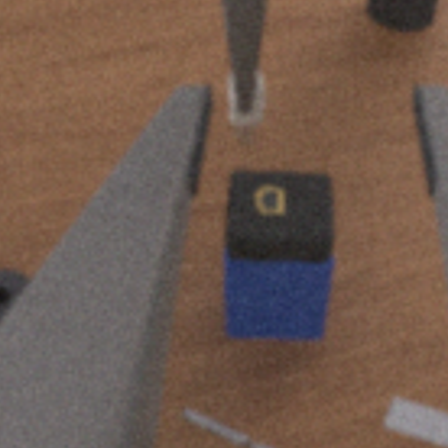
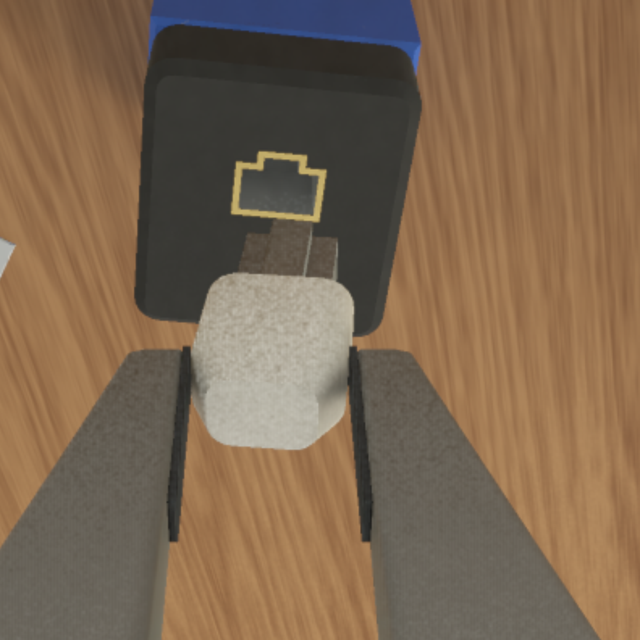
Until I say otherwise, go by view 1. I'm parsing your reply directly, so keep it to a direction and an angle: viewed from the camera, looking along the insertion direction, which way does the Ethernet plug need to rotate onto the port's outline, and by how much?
clockwise 6°

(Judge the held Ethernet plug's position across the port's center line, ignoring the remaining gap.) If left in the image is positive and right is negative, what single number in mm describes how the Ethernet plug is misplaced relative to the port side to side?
+11.3 mm

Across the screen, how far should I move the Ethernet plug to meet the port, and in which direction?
11.3 mm to the right

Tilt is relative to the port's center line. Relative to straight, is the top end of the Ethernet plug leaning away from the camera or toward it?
It leans 6 degrees toward the camera.

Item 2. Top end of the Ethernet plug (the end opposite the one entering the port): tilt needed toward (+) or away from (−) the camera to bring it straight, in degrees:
-6°

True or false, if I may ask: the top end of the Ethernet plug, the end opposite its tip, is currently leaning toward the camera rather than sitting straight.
True

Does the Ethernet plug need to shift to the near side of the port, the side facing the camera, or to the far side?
near

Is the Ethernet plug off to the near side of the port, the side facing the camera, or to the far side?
far
